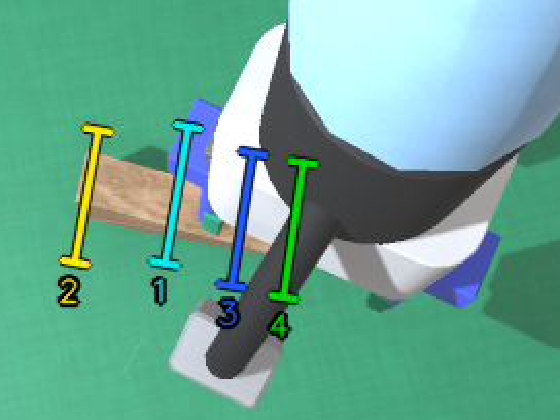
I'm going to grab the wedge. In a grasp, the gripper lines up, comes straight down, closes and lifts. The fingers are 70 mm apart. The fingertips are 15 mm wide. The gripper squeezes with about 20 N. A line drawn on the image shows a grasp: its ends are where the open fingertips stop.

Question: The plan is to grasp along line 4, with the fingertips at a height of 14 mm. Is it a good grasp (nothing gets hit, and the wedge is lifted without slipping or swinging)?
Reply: No.
